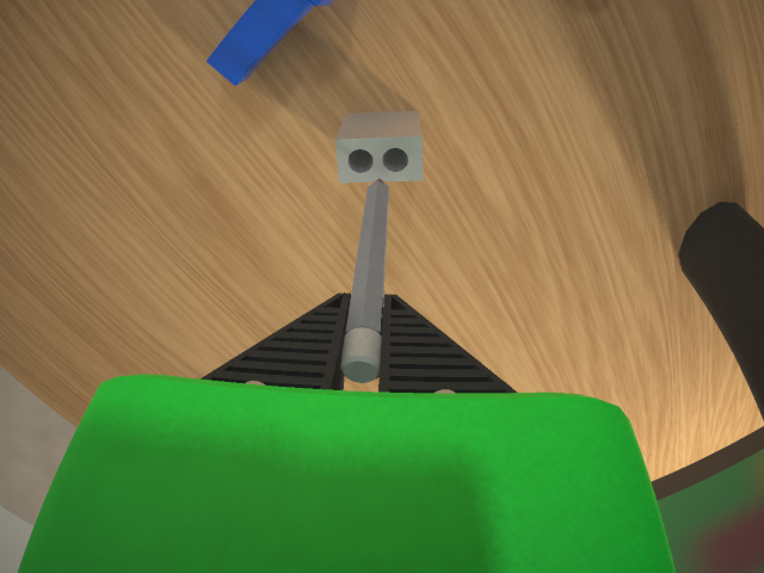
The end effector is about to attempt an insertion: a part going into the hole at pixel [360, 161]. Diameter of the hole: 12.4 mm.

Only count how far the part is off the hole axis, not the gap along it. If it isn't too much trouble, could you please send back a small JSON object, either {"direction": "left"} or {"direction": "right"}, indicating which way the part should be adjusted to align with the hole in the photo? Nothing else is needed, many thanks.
{"direction": "left"}
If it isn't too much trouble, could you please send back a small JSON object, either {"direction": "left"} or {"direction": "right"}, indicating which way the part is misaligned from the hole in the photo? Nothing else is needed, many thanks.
{"direction": "right"}
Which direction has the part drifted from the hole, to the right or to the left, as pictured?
It has drifted to the right.
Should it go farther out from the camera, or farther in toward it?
Farther in toward the camera, 5.7 mm.
